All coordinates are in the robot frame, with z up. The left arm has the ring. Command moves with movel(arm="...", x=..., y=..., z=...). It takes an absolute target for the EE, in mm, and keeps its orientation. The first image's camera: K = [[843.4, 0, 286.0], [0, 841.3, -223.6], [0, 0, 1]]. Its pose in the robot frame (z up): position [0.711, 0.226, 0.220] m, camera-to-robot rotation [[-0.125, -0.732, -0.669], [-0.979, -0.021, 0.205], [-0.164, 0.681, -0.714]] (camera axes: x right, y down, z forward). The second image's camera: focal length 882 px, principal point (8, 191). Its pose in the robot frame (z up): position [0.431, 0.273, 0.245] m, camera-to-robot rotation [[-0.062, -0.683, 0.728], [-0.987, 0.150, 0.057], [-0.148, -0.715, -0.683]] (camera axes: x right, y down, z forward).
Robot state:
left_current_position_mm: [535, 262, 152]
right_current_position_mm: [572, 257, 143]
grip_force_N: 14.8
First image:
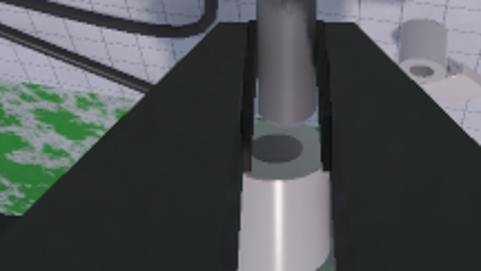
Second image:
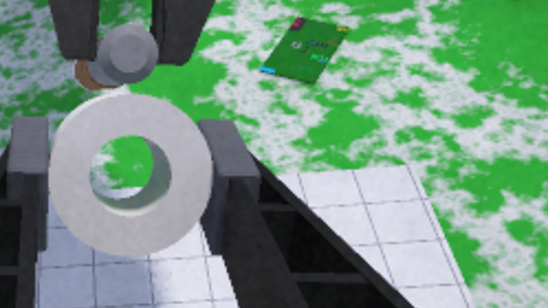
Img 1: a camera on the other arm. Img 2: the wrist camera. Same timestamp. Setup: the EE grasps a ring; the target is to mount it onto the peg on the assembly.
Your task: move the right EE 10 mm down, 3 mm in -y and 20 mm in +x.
movel(arm="right", x=592, y=254, z=133)
